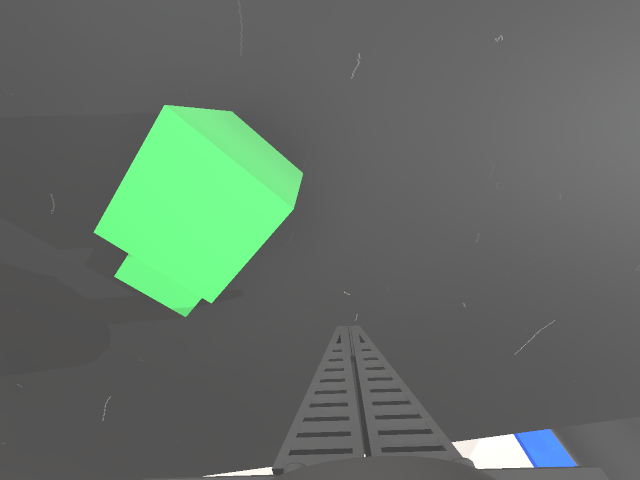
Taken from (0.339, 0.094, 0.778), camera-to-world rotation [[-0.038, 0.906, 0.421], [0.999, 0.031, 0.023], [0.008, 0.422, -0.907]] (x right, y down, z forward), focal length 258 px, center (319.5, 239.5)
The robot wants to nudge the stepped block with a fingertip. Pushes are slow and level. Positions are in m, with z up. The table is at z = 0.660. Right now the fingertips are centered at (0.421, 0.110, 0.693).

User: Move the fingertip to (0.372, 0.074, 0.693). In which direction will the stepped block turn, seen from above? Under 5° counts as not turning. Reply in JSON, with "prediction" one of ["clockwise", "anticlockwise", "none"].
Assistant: {"prediction": "anticlockwise"}
